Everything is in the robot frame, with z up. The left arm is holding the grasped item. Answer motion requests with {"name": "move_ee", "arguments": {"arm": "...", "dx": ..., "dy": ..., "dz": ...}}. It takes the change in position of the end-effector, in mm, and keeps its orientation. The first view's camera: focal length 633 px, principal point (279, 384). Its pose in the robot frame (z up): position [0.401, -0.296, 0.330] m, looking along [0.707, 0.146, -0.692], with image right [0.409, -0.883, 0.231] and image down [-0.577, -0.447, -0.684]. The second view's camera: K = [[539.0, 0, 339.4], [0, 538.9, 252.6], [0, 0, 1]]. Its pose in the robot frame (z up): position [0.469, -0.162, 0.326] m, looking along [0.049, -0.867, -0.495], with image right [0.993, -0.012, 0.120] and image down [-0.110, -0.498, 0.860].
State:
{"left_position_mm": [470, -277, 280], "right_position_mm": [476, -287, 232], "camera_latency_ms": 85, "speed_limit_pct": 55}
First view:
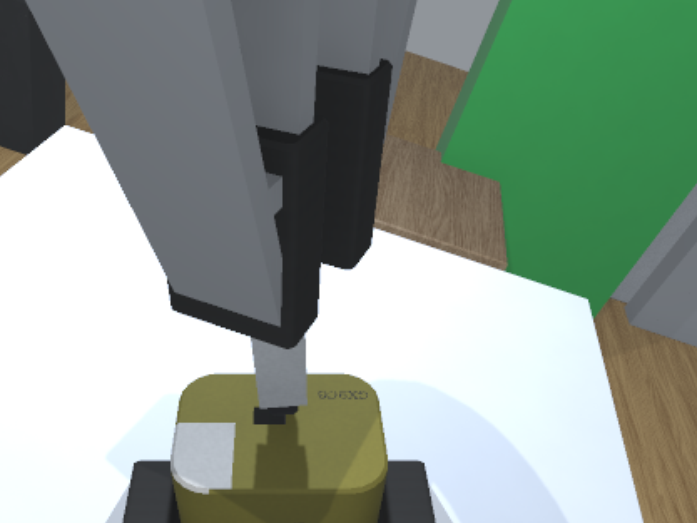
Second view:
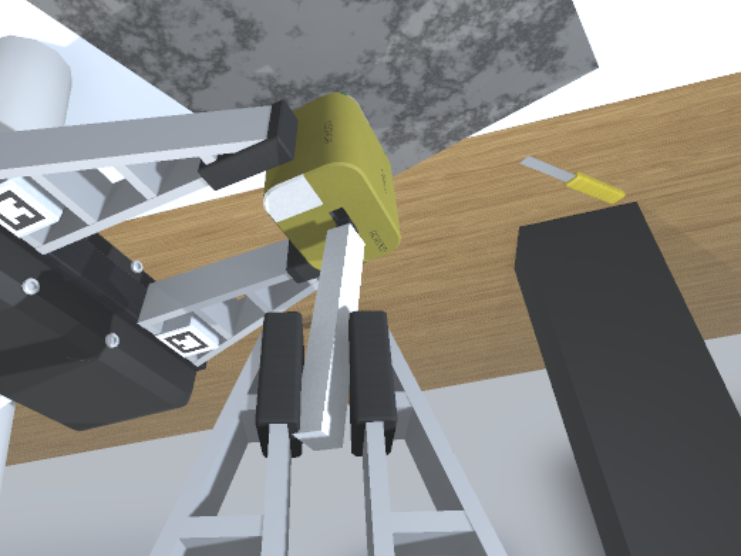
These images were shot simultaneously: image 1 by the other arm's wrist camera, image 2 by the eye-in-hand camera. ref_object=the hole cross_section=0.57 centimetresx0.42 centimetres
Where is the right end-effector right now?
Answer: [476, -287, 232]

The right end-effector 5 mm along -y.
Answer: {"name": "move_ee", "arguments": {"arm": "right", "dx": 0, "dy": -5, "dz": 0}}

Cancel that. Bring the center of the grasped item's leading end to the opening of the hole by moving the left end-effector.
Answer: {"name": "move_ee", "arguments": {"arm": "left", "dx": -2, "dy": 2, "dz": -1}}
